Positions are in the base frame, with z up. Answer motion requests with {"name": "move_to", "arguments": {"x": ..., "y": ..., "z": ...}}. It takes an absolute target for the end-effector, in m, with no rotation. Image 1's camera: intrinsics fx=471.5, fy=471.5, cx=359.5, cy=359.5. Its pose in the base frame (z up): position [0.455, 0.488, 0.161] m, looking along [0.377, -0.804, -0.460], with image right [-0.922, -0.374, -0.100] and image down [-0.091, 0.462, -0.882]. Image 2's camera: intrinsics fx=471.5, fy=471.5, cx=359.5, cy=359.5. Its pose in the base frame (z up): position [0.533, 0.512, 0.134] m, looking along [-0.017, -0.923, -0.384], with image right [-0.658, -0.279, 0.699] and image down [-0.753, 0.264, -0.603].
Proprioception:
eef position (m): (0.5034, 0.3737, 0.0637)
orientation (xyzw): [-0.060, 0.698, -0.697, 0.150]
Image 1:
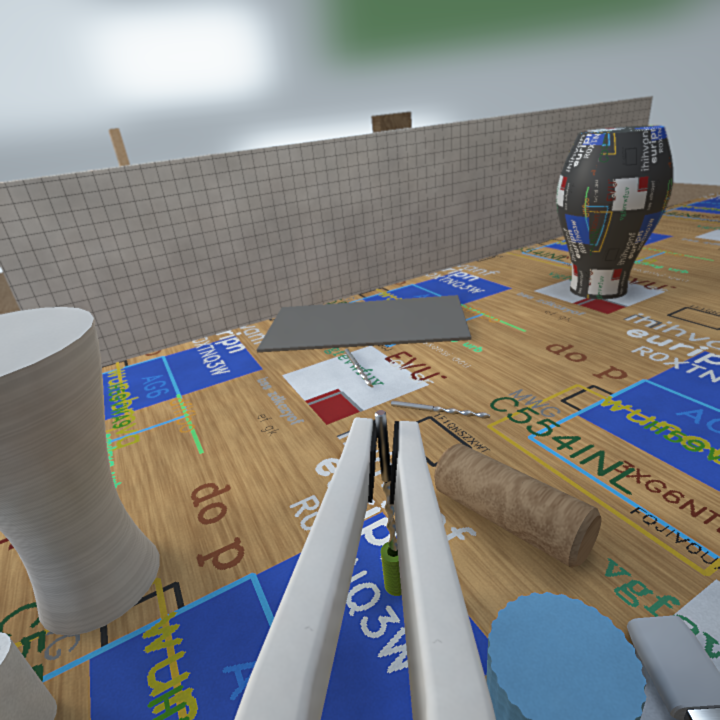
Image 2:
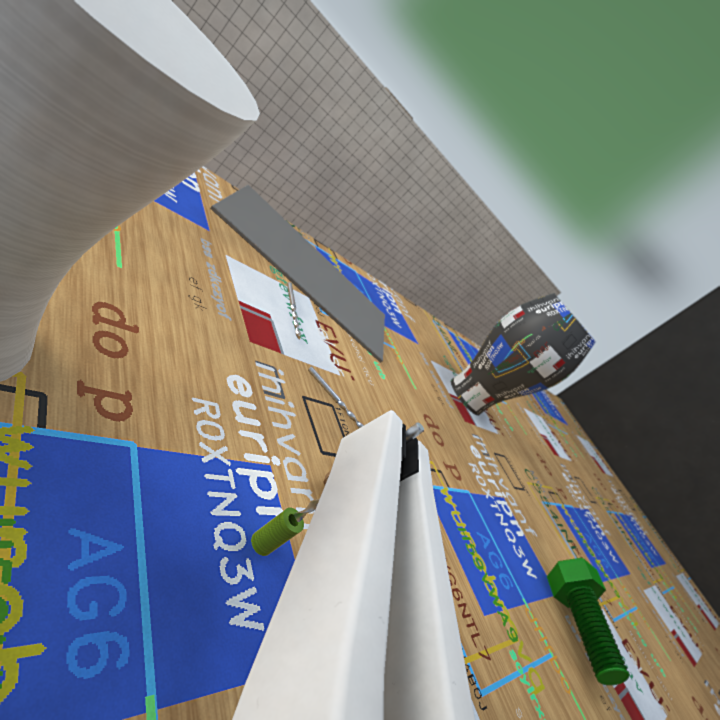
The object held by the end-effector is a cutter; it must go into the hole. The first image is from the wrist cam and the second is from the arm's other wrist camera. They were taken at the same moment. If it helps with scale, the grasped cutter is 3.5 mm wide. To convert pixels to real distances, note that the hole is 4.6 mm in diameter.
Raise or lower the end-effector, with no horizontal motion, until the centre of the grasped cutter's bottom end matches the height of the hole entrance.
{"name": "move_to", "arguments": {"x": 0.5034, "y": 0.3737, "z": 0.0621}}
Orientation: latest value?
[-0.060, 0.698, -0.697, 0.150]
